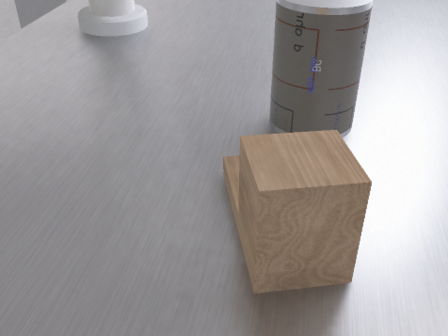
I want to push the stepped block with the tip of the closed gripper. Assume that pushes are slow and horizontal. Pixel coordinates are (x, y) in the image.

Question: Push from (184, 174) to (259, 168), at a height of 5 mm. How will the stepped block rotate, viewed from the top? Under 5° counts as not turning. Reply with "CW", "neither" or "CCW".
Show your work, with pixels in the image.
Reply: In the image, it goes mostly right.
The center of mass is at (289, 204). Projected to the push's height, it's at (286, 235).
The push's line passes above the center of mass.
Pushing right, above the center of mass, turns it clockwise.
Answer: CW
